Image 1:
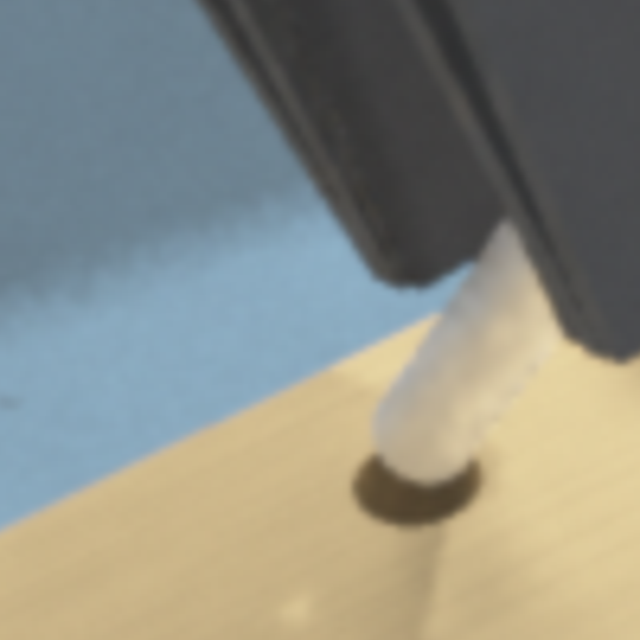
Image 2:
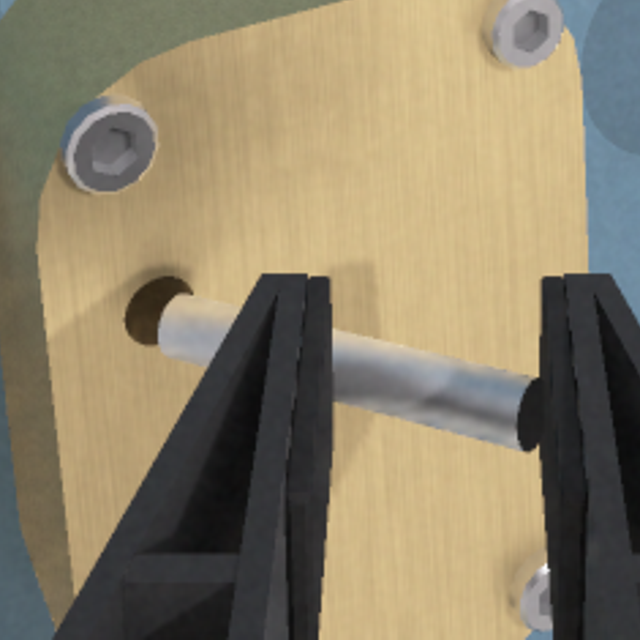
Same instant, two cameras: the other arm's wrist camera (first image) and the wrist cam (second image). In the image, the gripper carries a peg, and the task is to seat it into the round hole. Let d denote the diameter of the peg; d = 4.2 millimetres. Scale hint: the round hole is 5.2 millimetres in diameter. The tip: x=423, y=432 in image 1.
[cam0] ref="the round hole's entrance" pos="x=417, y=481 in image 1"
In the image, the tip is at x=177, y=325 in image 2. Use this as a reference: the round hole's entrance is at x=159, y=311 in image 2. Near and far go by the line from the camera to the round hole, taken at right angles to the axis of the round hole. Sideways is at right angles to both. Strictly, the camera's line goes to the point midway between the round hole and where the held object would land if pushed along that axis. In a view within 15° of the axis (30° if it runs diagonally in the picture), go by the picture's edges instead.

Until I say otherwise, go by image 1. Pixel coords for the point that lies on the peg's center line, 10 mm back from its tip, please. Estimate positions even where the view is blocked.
x=496, y=331

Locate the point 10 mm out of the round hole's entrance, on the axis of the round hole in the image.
x=388, y=290

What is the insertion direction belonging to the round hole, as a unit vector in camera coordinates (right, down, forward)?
[0.10, 0.75, 0.65]

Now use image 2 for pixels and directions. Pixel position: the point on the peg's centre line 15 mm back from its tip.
x=354, y=370

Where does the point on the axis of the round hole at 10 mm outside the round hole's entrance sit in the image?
x=206, y=391

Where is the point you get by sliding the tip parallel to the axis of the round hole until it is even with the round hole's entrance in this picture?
x=165, y=304

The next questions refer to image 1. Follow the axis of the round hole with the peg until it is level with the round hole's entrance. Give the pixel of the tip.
x=430, y=484

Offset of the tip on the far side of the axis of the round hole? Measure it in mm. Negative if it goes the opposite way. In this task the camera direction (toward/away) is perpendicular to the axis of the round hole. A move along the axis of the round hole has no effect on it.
-0.3

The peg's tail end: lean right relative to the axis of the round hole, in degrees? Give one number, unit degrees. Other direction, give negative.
19

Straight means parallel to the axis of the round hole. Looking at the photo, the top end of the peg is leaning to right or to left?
right

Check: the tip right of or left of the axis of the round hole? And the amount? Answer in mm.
0.5 mm right

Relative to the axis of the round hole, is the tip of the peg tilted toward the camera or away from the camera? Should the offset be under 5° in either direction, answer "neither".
away
